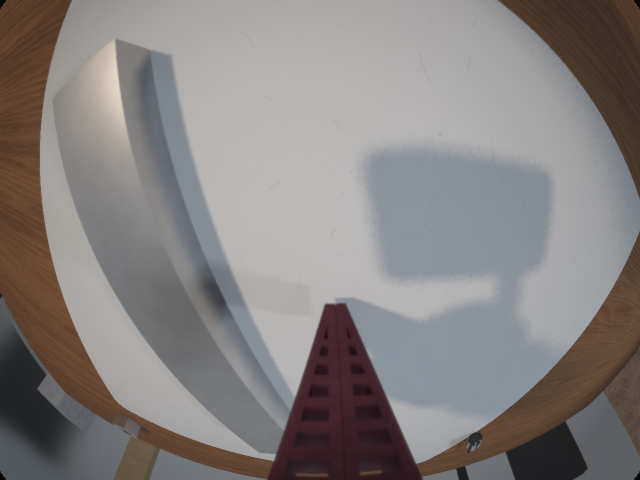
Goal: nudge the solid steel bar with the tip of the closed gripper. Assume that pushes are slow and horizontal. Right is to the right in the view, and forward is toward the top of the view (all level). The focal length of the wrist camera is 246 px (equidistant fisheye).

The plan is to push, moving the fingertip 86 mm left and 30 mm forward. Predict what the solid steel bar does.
It slides, and turns counterclockwise by about 15° (seen from above).
